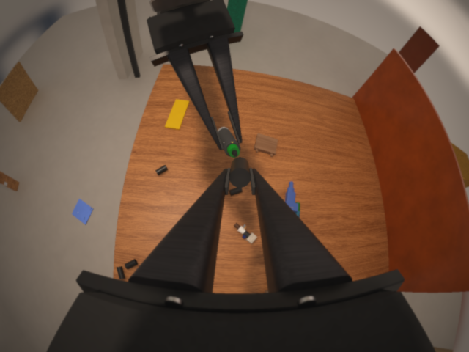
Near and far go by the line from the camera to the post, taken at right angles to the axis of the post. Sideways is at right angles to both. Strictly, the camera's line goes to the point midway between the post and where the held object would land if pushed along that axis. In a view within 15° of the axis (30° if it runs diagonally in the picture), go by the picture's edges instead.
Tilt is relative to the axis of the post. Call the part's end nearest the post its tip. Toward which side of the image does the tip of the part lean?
Right
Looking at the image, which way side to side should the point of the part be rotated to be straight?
Left
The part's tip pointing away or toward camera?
away
